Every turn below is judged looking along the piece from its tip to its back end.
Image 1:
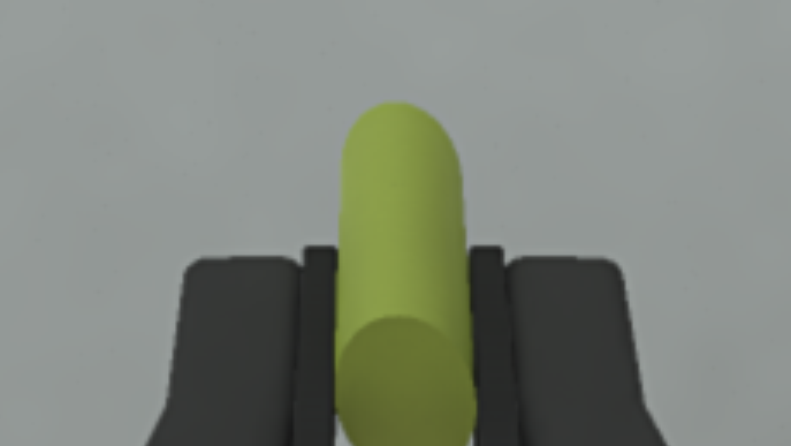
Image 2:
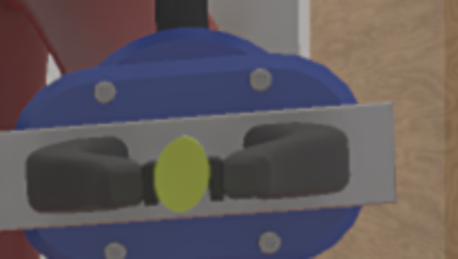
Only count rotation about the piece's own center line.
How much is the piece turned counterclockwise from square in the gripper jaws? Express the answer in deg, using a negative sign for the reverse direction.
-10
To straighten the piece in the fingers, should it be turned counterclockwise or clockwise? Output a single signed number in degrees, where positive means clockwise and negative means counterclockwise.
-10
